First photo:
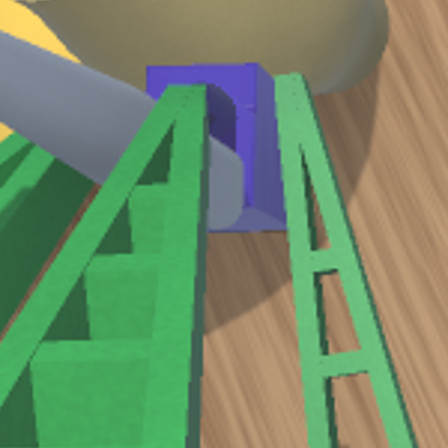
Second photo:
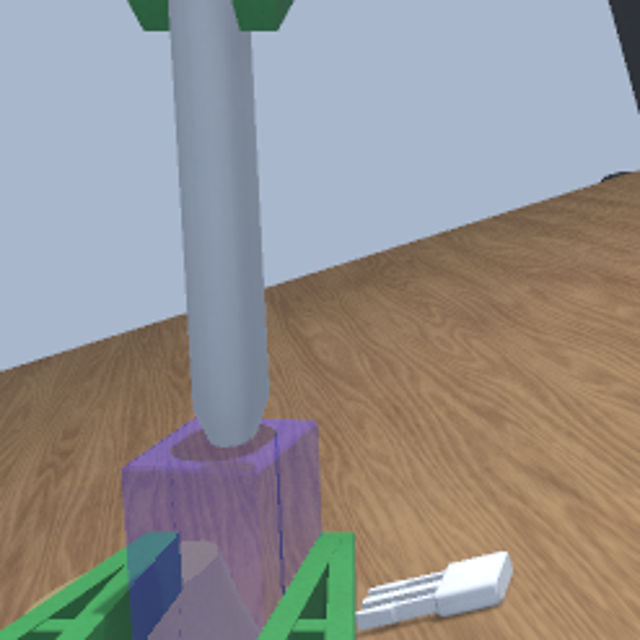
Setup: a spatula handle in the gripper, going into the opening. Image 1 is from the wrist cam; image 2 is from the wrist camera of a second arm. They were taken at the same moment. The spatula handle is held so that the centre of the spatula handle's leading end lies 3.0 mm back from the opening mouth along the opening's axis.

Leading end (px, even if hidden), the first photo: (225, 191)
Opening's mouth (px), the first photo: (198, 135)
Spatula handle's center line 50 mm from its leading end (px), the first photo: (124, 139)
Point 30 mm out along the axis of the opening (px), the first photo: (142, 99)
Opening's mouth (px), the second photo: (224, 441)
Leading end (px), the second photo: (233, 437)
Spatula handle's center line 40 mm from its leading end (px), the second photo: (212, 53)
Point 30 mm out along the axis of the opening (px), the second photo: (210, 173)
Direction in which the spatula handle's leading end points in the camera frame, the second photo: [0.00, 0.98, 0.18]
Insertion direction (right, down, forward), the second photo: [0.00, 0.98, 0.18]
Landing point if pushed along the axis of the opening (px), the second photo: (235, 465)
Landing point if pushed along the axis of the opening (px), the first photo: (230, 194)
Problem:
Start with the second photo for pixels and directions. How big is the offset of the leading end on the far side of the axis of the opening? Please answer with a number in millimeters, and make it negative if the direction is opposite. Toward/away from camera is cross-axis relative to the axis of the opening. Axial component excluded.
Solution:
-9
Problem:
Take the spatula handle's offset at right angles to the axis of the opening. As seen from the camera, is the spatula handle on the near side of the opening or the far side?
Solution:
near
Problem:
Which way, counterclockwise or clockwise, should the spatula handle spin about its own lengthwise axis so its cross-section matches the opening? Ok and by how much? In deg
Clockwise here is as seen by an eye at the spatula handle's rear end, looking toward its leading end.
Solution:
0°
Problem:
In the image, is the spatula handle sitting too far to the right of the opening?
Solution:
Yes
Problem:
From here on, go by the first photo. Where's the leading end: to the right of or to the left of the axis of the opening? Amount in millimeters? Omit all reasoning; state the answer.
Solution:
Right, 5 mm
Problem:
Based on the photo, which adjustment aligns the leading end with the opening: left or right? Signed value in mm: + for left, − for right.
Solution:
5
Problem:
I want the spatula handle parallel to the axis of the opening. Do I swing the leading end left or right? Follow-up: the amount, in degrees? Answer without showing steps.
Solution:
0°
